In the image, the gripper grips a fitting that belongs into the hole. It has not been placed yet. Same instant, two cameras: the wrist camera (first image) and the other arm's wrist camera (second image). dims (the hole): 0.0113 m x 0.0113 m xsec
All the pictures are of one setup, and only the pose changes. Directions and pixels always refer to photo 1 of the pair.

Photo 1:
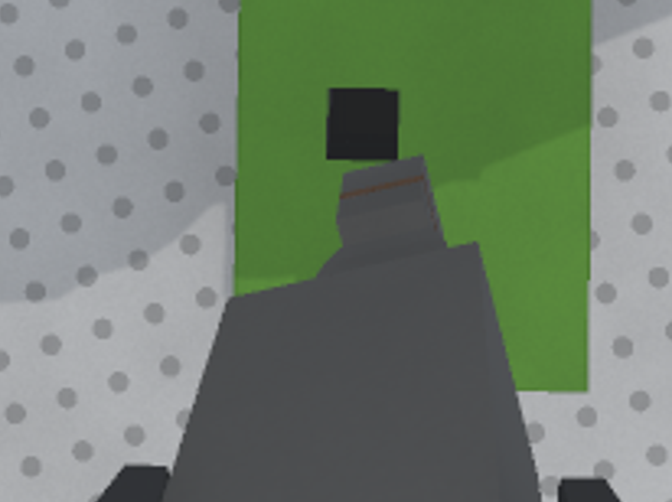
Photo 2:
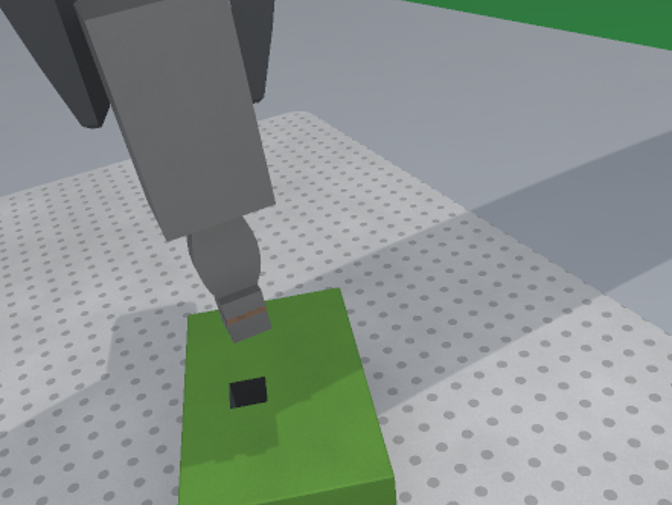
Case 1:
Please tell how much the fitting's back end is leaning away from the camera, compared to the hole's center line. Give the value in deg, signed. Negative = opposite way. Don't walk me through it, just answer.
0
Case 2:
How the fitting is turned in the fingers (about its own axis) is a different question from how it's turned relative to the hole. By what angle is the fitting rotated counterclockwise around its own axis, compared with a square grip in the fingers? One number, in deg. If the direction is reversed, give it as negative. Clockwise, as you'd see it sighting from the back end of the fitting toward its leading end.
15
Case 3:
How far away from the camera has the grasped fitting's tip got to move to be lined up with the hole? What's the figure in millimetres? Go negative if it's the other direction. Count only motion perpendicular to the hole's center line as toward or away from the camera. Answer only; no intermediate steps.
-0.1
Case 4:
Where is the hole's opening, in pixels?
[362, 124]

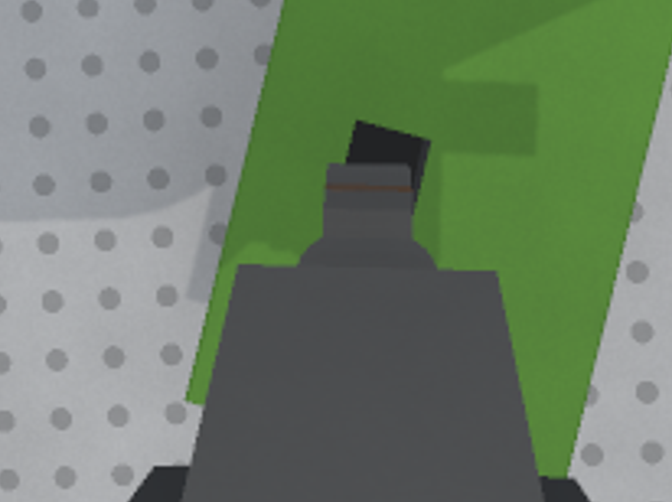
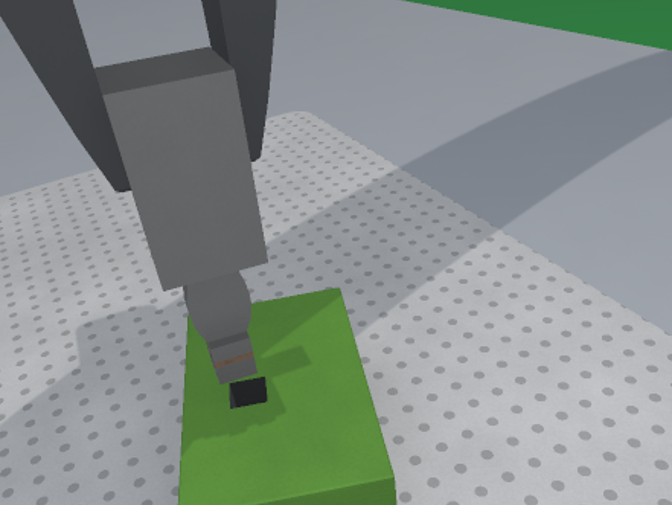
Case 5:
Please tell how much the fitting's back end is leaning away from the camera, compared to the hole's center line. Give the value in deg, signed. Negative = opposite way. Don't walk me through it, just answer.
-1
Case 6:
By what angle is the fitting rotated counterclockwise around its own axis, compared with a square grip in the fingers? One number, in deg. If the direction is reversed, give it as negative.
0
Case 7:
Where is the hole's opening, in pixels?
[384, 167]

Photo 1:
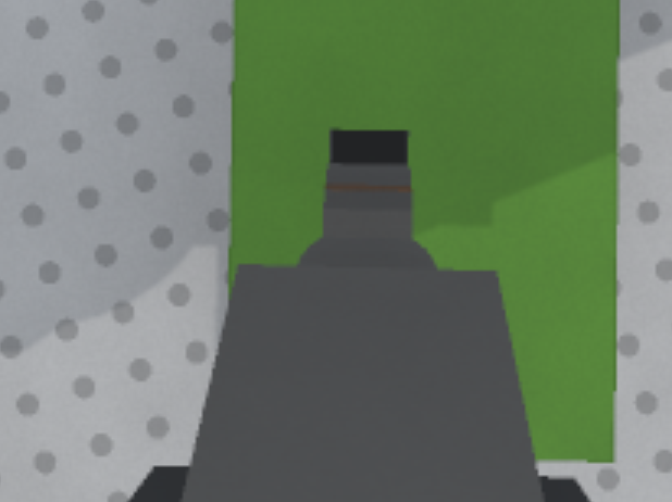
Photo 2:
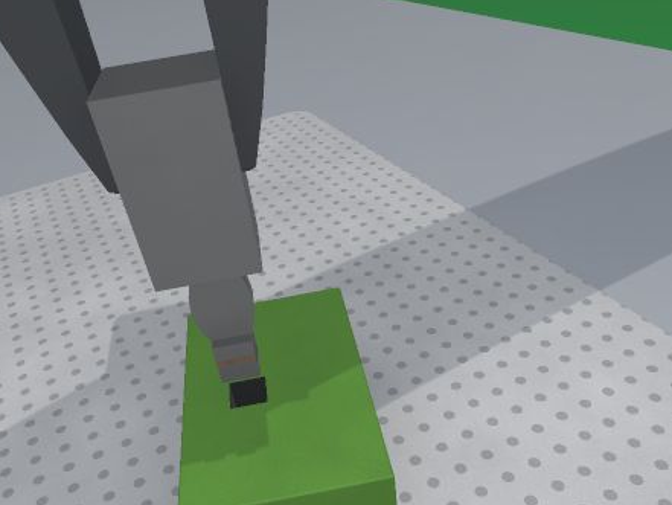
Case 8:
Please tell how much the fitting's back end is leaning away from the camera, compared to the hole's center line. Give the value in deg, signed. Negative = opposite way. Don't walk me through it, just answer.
0
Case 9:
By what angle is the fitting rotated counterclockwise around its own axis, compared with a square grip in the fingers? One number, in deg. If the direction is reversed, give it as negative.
0
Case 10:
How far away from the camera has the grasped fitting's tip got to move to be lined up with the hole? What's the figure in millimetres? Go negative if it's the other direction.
0.0
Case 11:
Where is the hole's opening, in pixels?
[368, 170]

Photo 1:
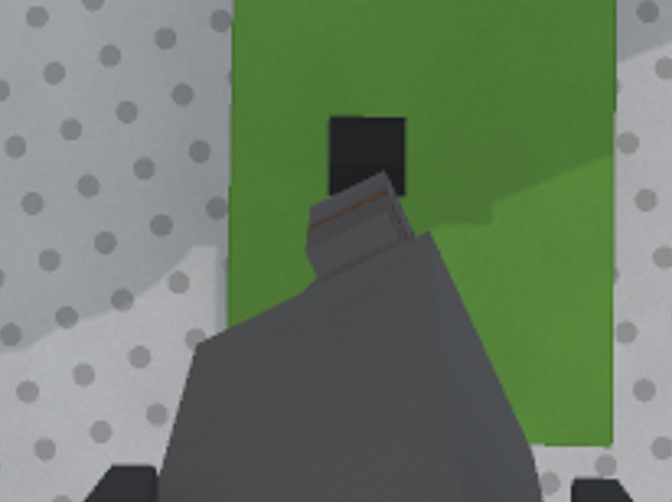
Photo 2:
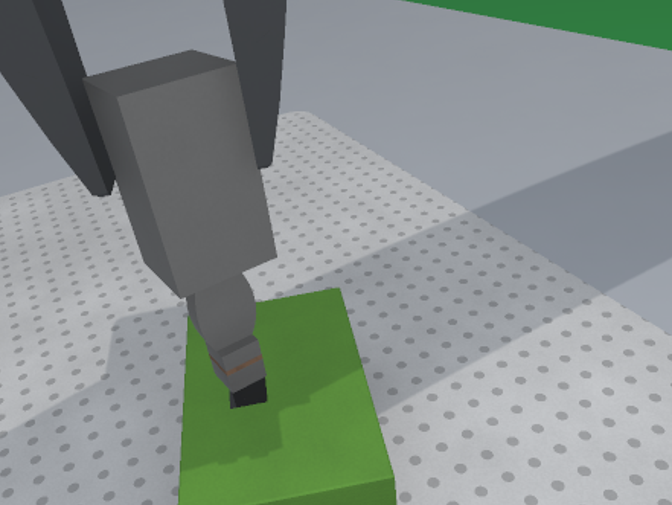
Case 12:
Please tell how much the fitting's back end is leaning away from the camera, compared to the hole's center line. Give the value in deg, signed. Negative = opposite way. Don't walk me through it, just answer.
-3
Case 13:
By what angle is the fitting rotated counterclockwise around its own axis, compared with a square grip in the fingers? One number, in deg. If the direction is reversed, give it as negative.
27
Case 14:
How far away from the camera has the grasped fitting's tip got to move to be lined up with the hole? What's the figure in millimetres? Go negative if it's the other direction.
-4.4
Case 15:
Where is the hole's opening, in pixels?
[367, 156]

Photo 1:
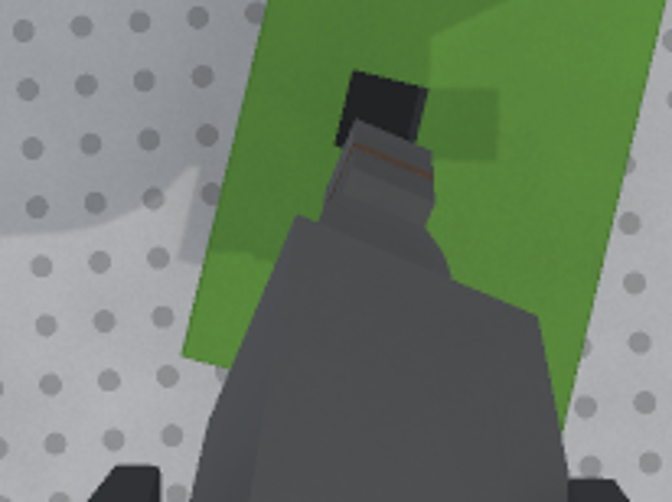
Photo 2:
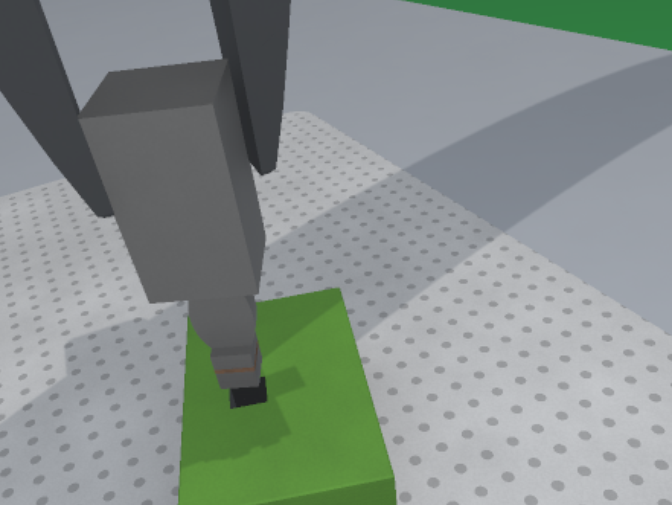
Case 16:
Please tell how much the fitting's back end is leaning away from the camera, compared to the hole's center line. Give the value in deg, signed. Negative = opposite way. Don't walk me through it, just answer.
4
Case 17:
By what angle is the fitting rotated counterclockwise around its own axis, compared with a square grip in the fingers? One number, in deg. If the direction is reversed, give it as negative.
-22
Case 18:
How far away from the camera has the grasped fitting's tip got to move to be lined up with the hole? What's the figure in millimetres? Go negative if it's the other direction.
-2.9
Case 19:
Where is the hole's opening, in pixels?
[381, 117]
